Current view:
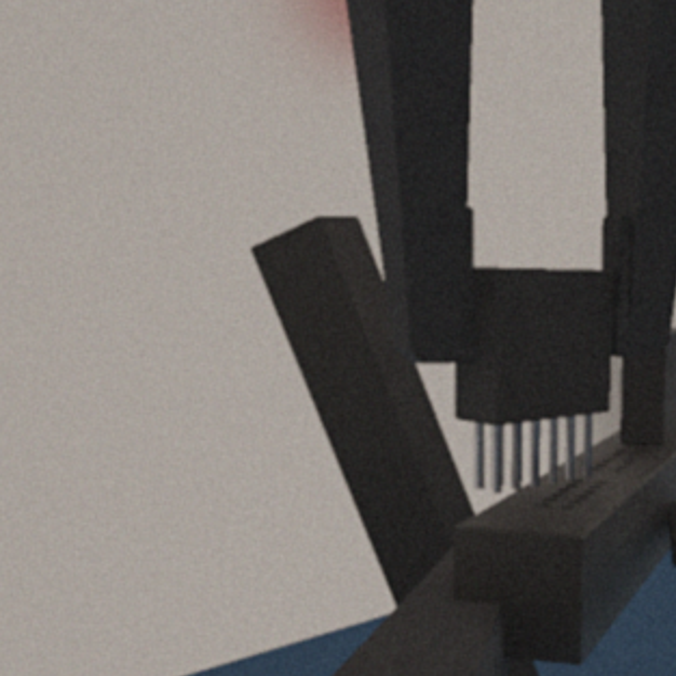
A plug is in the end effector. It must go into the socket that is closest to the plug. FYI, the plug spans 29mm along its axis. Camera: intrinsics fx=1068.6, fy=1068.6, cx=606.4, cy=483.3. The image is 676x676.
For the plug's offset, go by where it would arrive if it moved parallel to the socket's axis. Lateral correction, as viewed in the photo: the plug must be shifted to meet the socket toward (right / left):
Right
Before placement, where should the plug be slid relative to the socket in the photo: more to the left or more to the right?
It should be slid more to the right.
